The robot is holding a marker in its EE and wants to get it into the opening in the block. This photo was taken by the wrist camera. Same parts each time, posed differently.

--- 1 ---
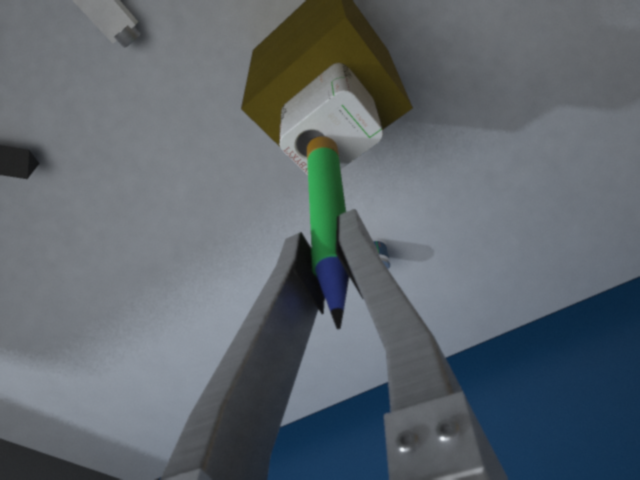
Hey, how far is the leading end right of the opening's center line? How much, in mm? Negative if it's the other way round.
5
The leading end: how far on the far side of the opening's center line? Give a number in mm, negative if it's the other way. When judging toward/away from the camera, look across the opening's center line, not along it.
3
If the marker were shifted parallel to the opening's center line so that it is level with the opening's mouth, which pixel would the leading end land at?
(322,148)
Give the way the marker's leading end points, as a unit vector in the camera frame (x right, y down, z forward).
[-0.05, -0.70, 0.72]
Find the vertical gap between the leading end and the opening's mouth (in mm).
0

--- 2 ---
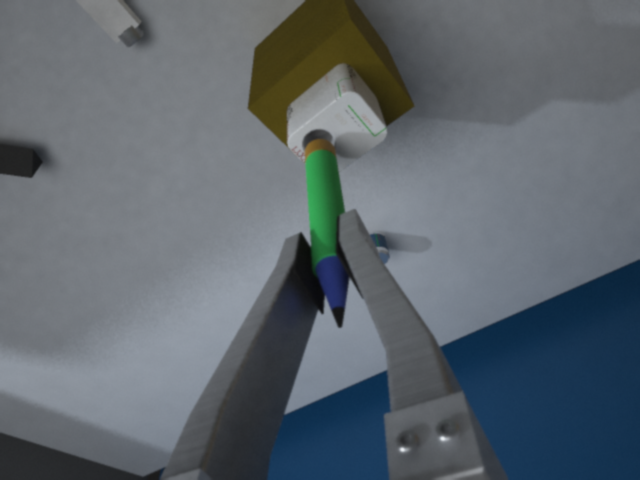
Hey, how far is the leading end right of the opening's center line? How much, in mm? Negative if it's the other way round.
0
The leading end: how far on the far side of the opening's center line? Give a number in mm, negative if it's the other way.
0
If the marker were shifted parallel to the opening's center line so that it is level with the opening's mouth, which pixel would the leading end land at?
(319,144)
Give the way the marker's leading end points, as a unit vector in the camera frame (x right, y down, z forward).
[-0.06, -0.68, 0.73]
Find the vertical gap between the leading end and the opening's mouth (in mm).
8

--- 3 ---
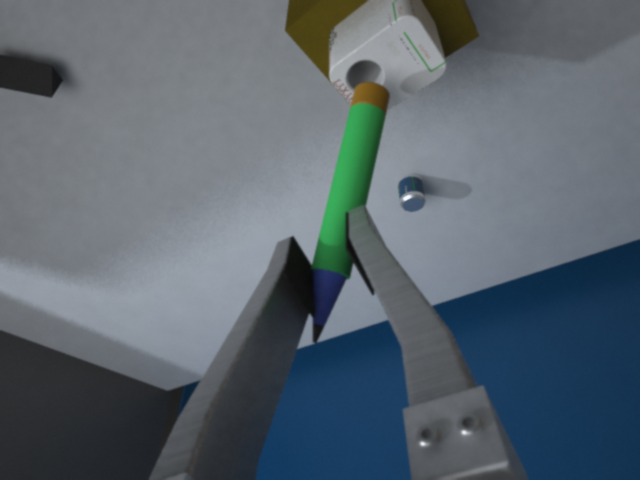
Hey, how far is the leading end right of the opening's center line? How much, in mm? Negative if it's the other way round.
3
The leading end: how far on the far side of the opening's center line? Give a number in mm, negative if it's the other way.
-1
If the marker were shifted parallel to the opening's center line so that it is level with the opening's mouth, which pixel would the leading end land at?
(371,75)
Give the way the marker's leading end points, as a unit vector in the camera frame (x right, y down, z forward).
[0.23, -0.94, 0.24]
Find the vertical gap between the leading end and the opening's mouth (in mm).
14

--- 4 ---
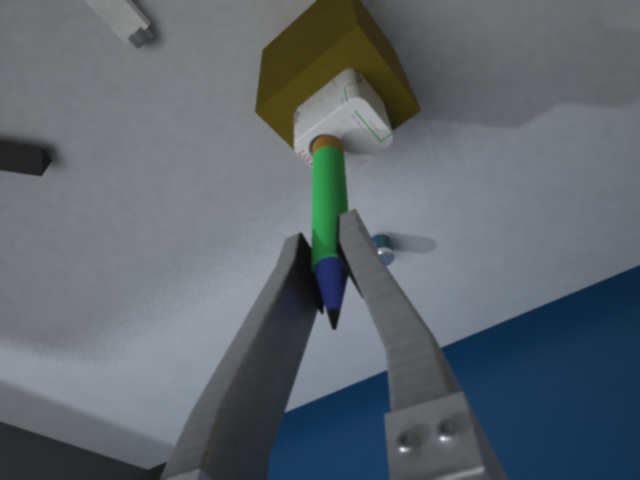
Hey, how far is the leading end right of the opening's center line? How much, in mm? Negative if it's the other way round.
2
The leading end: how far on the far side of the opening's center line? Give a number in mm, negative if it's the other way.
-6
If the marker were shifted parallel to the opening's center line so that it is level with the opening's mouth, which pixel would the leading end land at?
(327,139)
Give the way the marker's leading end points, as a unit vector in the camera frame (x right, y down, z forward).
[-0.01, -0.70, 0.71]
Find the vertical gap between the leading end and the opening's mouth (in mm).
8

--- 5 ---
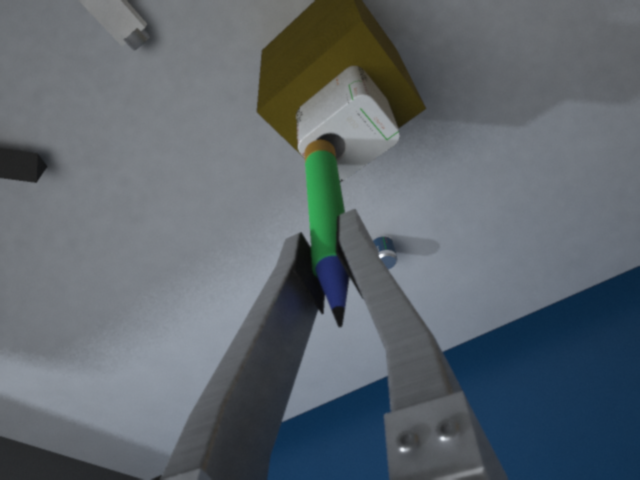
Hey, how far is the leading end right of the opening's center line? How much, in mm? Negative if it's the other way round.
-6
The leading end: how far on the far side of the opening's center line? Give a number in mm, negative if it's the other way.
1
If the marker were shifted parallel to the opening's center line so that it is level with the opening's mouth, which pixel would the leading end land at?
(319,150)
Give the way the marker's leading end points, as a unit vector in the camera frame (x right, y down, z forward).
[-0.06, -0.68, 0.73]
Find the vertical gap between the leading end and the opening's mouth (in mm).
2

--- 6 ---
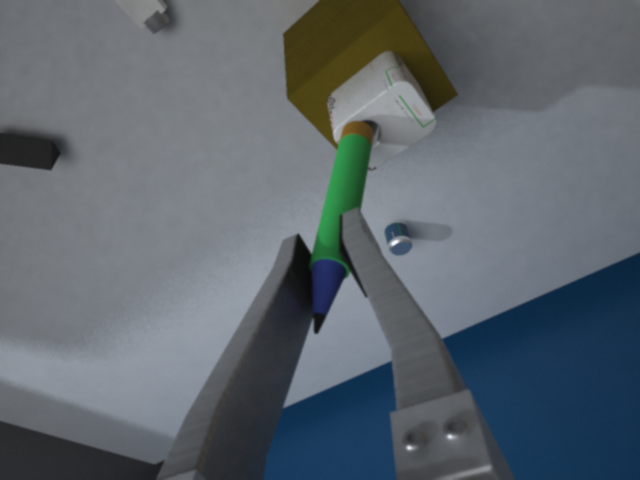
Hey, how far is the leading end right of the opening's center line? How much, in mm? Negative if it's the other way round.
-4
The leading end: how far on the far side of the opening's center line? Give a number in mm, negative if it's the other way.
-7
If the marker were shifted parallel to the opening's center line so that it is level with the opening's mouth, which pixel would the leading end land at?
(356,127)
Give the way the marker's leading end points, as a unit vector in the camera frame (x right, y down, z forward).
[0.18, -0.78, 0.60]
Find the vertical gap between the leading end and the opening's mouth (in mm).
6

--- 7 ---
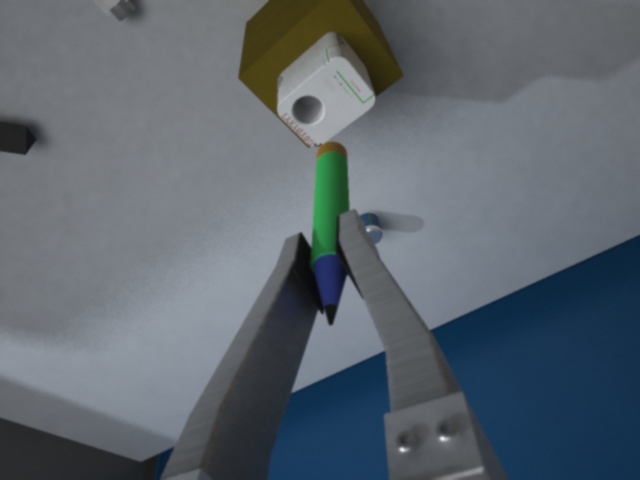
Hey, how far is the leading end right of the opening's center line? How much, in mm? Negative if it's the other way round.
10
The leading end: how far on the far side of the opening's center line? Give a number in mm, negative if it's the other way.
15
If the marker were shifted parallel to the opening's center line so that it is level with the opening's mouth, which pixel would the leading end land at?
(328,131)
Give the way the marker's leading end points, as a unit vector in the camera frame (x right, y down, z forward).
[0.02, -0.66, 0.75]
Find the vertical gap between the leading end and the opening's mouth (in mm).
25

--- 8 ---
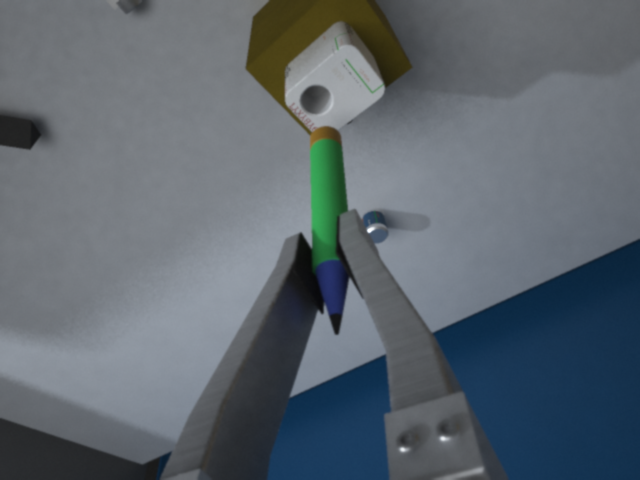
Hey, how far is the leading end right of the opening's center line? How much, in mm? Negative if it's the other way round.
2
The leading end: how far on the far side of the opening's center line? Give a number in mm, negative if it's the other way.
10
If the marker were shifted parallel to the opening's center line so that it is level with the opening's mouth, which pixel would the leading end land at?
(322,115)
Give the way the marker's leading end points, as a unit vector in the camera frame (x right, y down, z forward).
[-0.03, -0.76, 0.65]
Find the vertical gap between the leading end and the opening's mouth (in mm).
26
